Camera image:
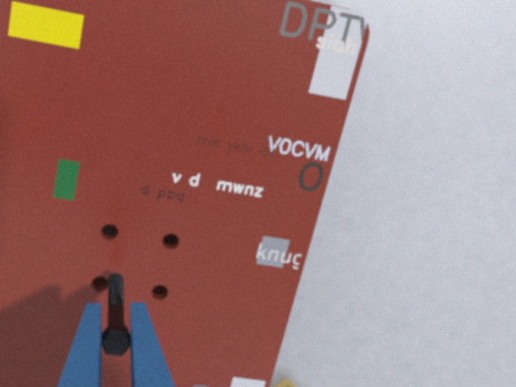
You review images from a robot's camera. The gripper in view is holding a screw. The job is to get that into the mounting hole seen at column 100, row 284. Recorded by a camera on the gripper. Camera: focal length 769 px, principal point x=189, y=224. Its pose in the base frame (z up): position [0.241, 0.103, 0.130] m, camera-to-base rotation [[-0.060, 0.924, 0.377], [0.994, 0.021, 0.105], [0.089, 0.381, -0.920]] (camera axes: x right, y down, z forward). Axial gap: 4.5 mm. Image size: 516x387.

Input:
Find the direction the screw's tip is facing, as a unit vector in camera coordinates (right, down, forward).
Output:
[-0.09, -0.38, 0.92]
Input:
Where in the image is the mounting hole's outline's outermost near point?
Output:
x=100, y=277
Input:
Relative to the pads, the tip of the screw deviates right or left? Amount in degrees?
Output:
Left, 0.1°
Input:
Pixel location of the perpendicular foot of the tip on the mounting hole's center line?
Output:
x=99, y=295
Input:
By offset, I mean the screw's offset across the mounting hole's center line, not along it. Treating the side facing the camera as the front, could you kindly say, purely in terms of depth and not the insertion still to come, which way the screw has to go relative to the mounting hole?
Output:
Toward the back
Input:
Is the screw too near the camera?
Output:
Yes
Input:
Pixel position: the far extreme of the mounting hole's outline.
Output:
x=100, y=291
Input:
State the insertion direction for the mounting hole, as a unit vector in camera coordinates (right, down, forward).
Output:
[-0.09, -0.38, 0.92]
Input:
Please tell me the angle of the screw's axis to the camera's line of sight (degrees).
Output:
26.5°
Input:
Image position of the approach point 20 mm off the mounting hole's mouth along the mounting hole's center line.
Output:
x=98, y=336
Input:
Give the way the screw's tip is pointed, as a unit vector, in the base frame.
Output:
[0.00, 0.00, -1.00]
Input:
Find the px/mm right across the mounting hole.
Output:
5.1
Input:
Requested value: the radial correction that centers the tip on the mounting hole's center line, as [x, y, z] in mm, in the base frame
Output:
[3.4, -3.0, 0.0]
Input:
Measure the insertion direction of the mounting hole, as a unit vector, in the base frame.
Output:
[0.00, 0.00, -1.00]
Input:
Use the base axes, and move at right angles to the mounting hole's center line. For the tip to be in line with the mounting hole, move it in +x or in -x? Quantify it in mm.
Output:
+x, 3.4 mm
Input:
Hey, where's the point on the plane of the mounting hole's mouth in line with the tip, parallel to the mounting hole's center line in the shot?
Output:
x=115, y=269
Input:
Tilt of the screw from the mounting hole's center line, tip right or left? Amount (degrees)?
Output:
Left, 0.1°
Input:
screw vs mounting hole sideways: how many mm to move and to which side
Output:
3.0 mm, left
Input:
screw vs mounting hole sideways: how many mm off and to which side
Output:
3.0 mm, right
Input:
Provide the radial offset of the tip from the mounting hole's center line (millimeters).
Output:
4.6 mm
